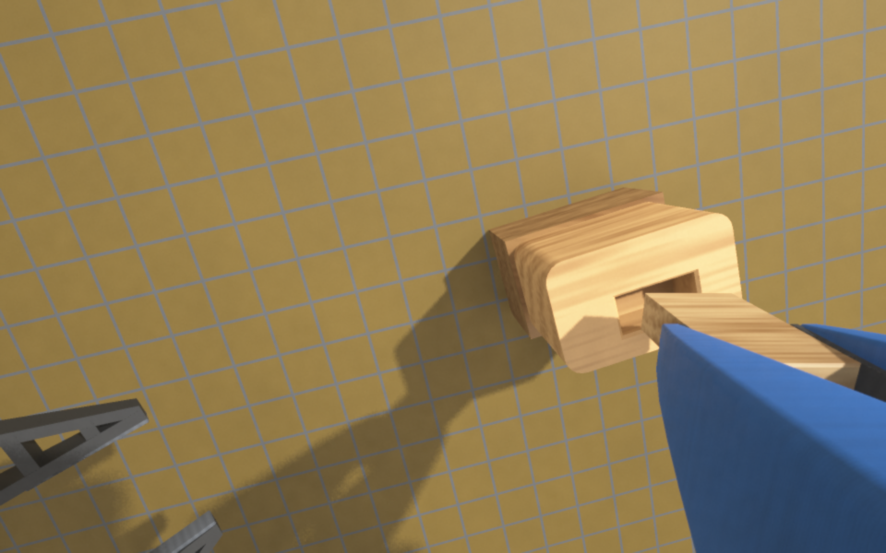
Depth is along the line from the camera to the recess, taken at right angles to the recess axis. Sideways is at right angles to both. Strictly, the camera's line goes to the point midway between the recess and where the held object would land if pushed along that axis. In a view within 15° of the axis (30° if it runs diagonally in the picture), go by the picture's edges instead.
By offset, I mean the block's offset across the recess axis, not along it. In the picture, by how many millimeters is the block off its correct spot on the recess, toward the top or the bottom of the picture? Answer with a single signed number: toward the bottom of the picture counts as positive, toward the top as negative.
-1.9 mm
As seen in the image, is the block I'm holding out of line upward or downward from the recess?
upward
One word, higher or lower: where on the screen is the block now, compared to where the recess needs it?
higher
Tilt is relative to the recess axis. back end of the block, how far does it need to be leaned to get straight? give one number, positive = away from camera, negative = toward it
+5°
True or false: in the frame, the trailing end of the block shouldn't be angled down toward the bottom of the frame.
True
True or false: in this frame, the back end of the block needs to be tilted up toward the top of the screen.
True
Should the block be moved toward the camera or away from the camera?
away from the camera
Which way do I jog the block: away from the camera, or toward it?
away
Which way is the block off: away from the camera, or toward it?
toward
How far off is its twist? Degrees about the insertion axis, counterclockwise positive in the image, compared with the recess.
-16
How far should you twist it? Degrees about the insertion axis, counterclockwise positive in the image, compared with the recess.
+16
